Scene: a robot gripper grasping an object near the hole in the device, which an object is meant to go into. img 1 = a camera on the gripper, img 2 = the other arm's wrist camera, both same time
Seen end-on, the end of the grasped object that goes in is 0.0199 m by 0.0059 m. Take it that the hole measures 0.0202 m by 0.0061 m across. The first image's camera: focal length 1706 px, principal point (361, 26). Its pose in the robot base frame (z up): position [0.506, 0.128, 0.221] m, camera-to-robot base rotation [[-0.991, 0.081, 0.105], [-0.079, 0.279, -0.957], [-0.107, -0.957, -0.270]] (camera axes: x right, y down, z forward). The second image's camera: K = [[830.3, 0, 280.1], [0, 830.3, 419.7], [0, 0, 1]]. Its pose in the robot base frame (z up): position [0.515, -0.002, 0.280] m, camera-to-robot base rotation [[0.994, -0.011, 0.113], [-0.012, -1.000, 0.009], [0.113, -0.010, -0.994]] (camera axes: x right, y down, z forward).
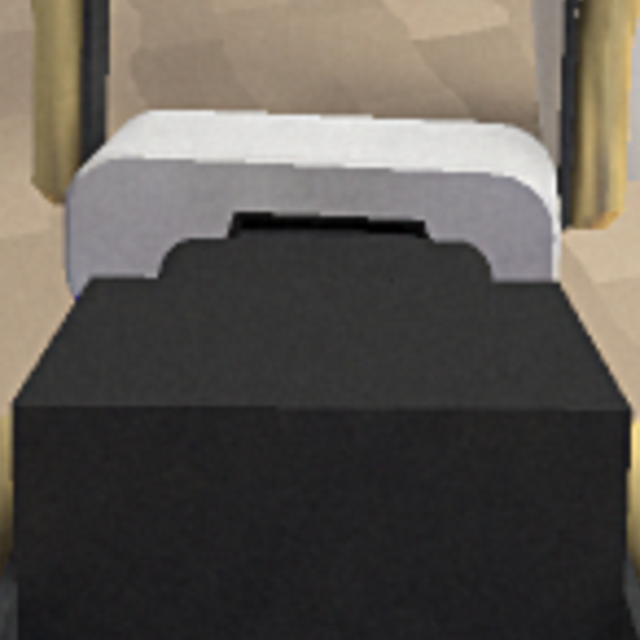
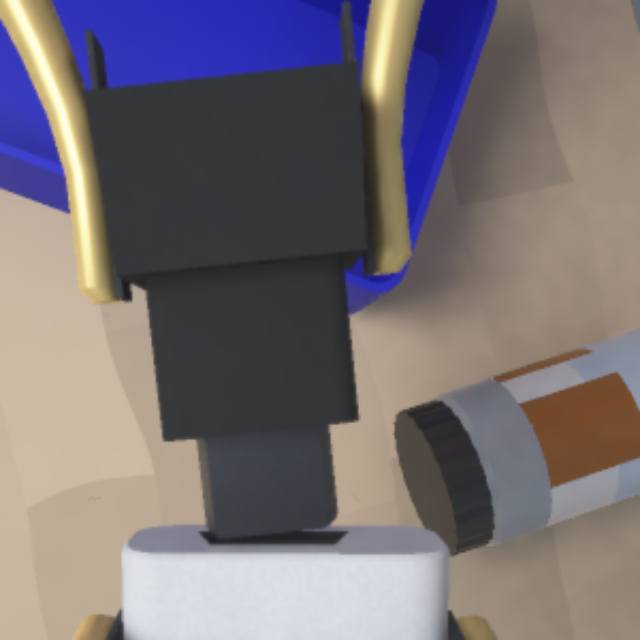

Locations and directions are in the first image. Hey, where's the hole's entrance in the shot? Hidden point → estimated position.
(327, 257)
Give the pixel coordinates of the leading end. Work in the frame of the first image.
(326, 261)
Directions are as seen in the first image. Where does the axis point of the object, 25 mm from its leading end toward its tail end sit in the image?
(324, 369)
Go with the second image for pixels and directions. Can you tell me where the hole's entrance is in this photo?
(272, 538)
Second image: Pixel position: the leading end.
(272, 529)
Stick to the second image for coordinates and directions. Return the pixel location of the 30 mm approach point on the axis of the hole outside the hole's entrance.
(272, 332)
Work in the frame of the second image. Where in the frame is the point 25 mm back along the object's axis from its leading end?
(254, 359)
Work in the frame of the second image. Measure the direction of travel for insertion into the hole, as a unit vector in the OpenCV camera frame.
[0.00, 0.99, 0.11]
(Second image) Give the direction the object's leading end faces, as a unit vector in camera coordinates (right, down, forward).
[0.10, 0.99, 0.07]
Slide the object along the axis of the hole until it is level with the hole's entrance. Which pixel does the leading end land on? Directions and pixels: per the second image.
(272, 538)
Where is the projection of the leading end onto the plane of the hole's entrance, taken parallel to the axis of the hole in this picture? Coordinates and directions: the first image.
(328, 257)
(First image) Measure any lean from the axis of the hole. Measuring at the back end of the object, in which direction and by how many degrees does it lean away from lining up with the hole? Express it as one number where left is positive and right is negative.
-6°
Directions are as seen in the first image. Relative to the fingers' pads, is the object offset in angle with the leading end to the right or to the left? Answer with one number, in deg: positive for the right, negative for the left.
0
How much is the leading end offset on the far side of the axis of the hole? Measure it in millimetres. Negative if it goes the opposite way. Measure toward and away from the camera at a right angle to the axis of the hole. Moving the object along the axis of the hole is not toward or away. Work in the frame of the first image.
0.0
